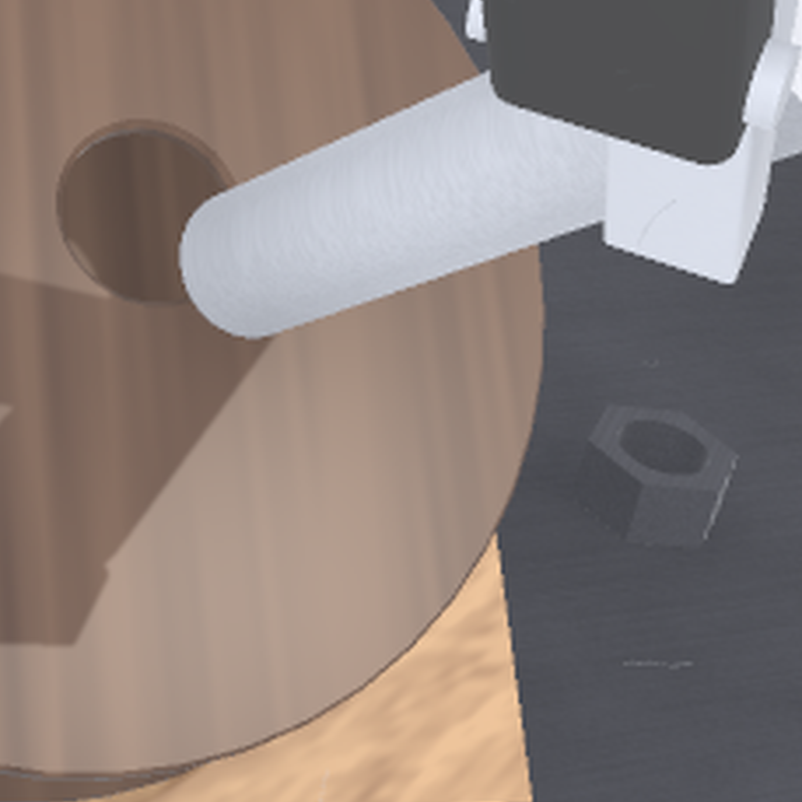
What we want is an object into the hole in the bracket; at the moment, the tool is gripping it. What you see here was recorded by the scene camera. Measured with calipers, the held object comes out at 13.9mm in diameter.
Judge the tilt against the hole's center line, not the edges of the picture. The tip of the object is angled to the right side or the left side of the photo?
It is angled to the left side.
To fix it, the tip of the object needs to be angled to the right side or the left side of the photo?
It needs to be angled to the right side.
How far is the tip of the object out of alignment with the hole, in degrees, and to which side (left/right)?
9.2 degrees, left
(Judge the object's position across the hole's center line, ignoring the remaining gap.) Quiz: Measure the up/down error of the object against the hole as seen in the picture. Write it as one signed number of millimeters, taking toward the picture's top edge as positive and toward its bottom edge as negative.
-5.3 mm
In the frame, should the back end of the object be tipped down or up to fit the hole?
up
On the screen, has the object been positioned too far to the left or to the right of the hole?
It has been positioned too far to the right.
